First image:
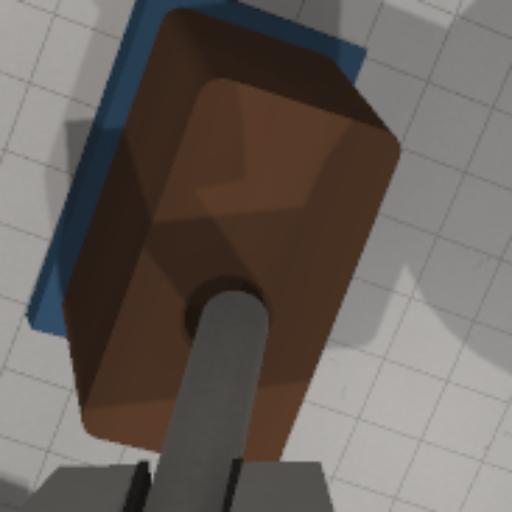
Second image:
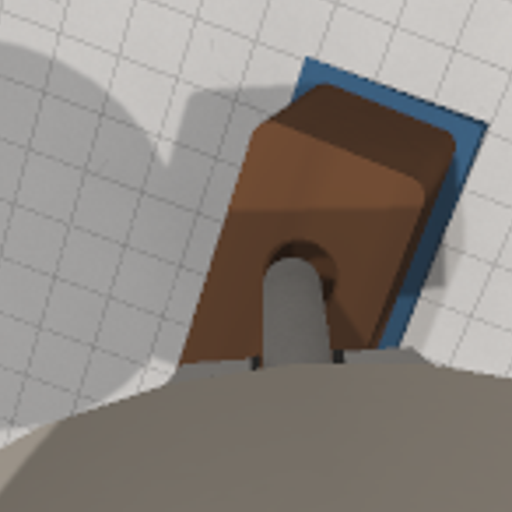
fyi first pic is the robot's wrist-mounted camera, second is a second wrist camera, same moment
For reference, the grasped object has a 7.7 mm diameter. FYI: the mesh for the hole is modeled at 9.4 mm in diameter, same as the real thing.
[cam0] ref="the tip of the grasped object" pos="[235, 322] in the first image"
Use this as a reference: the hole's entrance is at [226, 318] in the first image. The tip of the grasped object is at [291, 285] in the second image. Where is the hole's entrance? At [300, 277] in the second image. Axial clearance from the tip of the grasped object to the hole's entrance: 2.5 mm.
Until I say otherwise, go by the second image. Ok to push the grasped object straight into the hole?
No. Swing the grasped object's back end 14° left, pivoting on its leading end. Then slide it straight in.
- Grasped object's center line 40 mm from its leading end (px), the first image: [191, 495]
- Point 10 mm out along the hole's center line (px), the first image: [240, 353]
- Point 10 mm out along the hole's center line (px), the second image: [283, 298]
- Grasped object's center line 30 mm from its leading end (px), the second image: [297, 357]
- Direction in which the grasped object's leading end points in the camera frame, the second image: [-0.03, -0.37, 0.93]
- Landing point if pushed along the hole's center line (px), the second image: [296, 280]
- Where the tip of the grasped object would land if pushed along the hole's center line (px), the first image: [231, 313]
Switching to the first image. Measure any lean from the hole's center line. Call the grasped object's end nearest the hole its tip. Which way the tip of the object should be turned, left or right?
It should be turned to the left.
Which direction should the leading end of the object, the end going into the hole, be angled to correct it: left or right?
left
